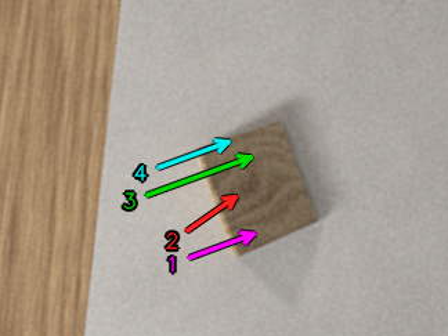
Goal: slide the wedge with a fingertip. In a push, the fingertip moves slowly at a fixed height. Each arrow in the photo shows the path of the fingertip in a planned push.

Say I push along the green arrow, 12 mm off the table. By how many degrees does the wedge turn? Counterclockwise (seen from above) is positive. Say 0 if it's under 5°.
-49
